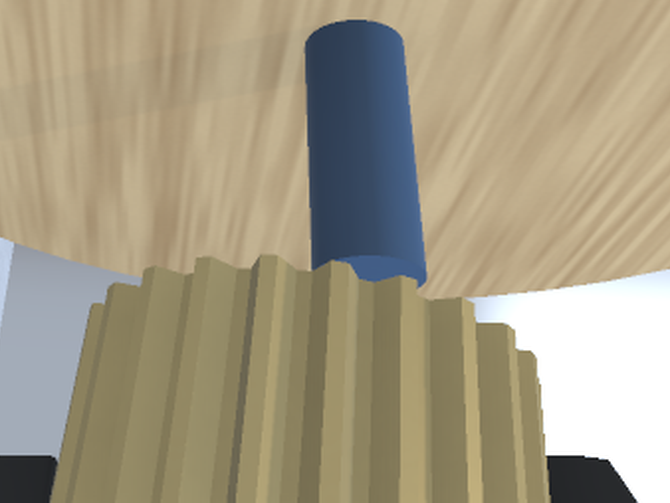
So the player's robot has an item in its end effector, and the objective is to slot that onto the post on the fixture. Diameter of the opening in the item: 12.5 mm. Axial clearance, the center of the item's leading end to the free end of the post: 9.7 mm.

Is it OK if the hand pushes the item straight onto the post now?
Not yet. Tilt the item's back end 5 deg right and 5 deg to the far side, pivoting on its leading end. Shift the item 6.0 mm right and 6.6 mm to the far side. Then slide it straight on.
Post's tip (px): (369, 277)
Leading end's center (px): (305, 360)
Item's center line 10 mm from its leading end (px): (297, 486)
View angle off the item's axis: 69 deg
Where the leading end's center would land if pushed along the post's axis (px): (302, 250)
